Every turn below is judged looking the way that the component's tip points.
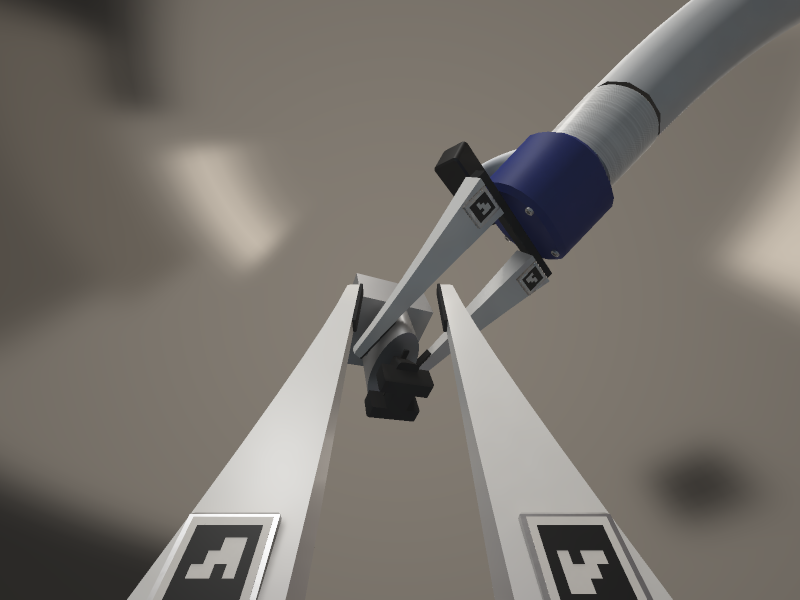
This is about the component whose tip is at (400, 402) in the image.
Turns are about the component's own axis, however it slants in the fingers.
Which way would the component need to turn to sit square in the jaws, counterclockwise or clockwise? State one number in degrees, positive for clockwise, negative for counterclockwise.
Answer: -28
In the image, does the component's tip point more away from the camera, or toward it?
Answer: Toward
